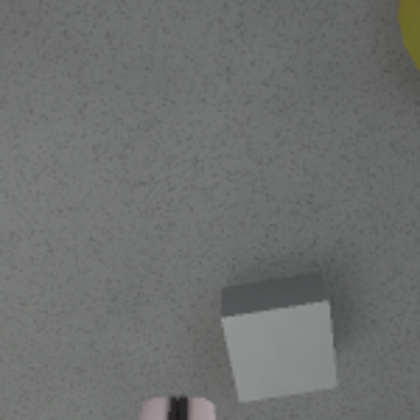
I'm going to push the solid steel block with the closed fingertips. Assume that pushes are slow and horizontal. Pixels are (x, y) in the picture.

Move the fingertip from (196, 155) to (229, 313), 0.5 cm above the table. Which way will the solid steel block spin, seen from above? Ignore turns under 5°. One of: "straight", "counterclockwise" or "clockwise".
counterclockwise

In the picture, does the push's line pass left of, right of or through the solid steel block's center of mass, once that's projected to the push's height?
Left of it

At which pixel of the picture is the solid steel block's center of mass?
(279, 338)
